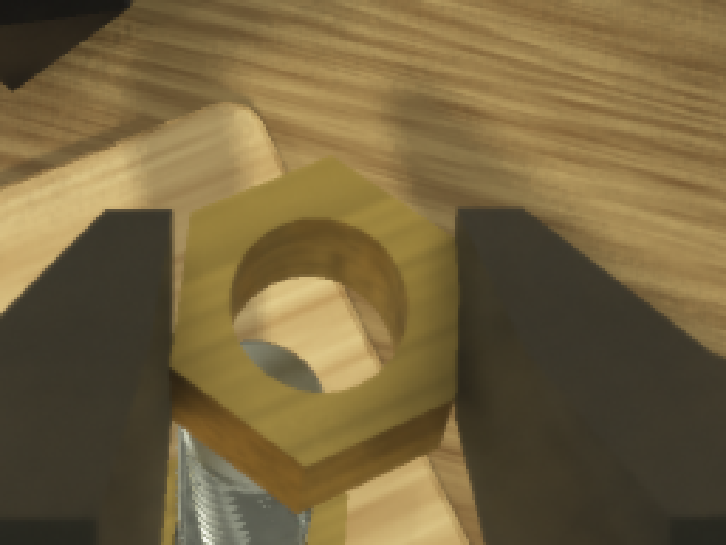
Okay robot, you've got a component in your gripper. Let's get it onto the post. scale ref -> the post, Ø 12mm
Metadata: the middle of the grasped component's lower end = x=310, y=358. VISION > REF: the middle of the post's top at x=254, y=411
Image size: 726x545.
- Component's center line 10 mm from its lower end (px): x=318, y=303
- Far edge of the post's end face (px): x=264, y=339
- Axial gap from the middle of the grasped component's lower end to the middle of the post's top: 11.7 mm
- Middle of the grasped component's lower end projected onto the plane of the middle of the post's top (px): x=301, y=415
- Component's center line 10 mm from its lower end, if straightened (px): x=318, y=303
